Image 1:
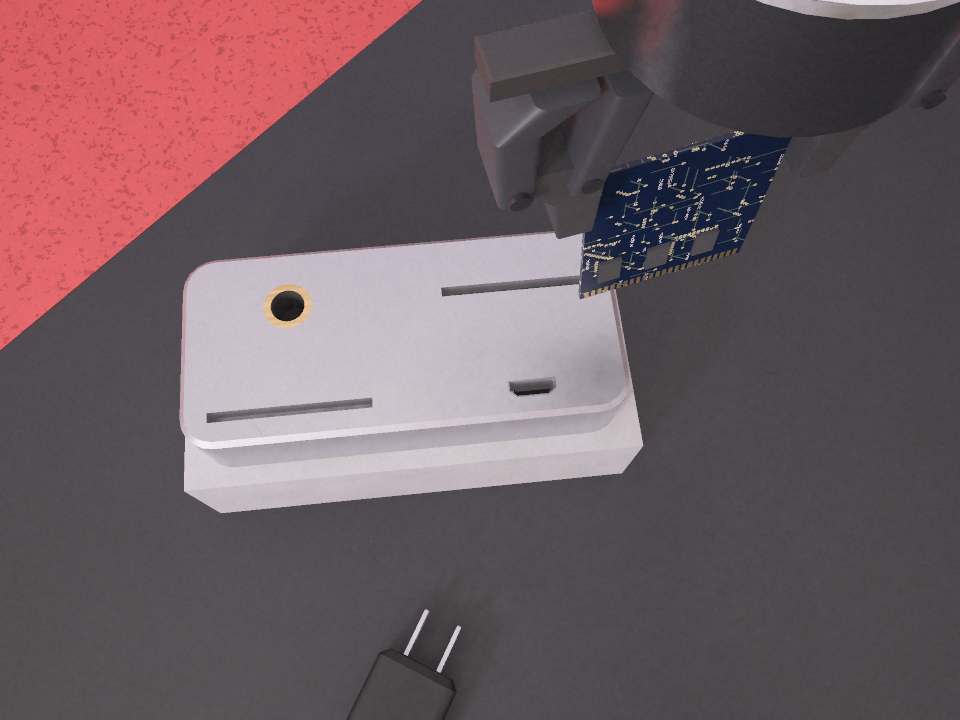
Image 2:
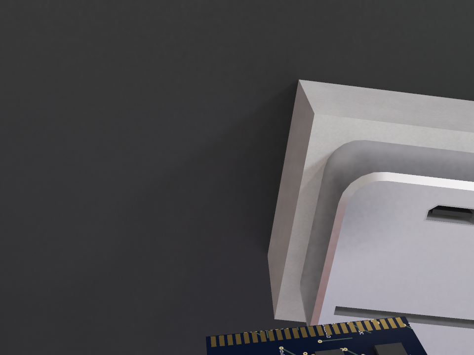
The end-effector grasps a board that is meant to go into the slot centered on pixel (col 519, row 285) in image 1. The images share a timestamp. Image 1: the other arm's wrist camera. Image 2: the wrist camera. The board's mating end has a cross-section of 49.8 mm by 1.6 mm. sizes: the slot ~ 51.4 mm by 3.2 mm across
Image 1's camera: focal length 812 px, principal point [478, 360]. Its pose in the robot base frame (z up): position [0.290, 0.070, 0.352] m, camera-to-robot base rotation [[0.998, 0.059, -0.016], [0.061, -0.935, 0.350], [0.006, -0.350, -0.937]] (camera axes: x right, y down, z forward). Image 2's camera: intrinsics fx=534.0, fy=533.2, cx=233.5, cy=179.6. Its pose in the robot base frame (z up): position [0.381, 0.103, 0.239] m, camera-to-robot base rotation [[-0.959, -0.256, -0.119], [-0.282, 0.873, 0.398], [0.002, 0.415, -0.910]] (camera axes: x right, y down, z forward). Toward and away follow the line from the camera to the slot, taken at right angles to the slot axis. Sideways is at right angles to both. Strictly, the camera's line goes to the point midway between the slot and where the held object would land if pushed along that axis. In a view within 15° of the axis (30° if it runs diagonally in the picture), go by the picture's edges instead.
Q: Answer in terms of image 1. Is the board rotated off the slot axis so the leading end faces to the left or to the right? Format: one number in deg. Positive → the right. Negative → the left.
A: 5

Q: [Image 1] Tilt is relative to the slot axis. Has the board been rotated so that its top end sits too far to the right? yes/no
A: no

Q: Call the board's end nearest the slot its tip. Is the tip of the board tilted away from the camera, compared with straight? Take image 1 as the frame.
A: Yes

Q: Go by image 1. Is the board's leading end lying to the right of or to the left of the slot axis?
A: right

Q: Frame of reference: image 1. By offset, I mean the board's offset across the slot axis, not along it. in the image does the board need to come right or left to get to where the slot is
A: left

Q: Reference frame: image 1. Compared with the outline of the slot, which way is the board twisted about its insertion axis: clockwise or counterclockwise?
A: It's twisted counterclockwise.

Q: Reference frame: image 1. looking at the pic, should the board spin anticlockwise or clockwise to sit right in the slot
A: clockwise

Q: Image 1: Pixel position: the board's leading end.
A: [658, 273]

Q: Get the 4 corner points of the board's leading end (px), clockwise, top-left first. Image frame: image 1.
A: [579, 294], [734, 248], [736, 253], [581, 299]

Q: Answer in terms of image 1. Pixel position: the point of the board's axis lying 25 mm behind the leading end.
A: [669, 233]

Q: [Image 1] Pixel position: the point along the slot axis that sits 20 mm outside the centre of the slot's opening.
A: [522, 256]

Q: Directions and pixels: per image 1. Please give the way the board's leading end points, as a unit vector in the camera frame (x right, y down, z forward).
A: [0.08, 0.34, 0.94]

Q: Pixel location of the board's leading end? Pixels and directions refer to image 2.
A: [306, 328]

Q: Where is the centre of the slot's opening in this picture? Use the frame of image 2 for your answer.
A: [418, 318]

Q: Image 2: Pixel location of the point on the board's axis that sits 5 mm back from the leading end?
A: [310, 342]

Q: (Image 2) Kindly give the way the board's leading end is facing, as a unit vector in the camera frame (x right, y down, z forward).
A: [-0.09, -0.42, 0.90]

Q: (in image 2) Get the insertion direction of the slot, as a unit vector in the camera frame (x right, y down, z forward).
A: [0.00, -0.42, 0.91]

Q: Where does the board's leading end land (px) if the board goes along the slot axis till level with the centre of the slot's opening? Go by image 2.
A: [295, 273]

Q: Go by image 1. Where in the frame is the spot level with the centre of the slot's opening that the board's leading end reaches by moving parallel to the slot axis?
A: [642, 306]

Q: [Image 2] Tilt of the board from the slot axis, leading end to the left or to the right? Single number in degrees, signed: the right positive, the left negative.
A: -5

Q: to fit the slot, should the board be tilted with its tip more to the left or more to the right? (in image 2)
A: right
